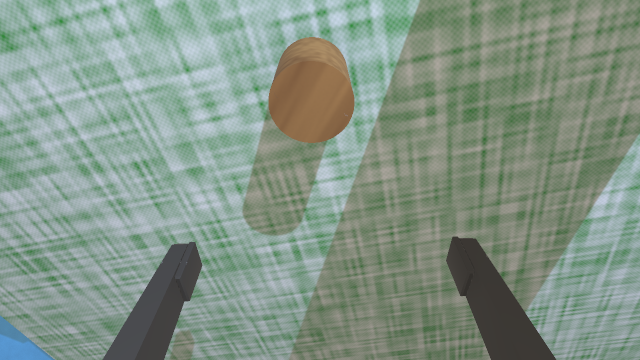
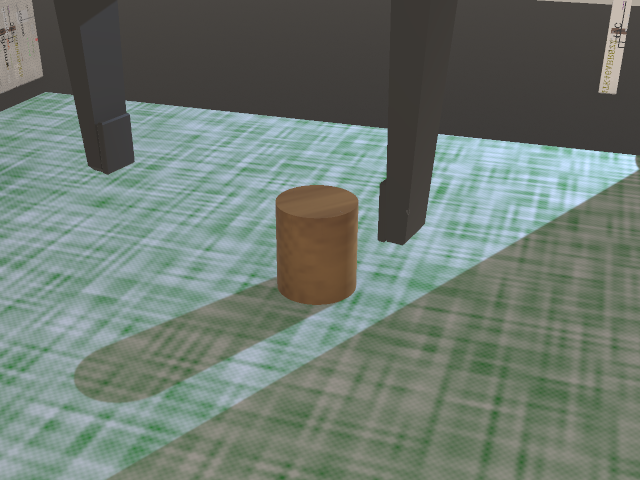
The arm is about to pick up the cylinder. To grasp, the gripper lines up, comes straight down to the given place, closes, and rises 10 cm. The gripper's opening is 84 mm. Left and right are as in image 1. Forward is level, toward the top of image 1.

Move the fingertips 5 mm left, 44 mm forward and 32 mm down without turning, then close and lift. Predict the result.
It's held firmly, and lifts cleanly.

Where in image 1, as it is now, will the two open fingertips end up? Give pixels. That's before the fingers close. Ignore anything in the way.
(187, 92) and (432, 86)

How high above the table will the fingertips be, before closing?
16 mm

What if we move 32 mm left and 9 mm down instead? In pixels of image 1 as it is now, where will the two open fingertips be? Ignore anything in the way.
(118, 234) and (352, 229)

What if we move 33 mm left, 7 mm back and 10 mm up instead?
(93, 292) and (351, 288)

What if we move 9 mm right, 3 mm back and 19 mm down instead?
(237, 222) and (455, 217)

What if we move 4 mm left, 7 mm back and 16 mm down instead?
(203, 234) and (420, 230)

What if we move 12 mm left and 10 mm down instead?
(173, 232) and (405, 227)
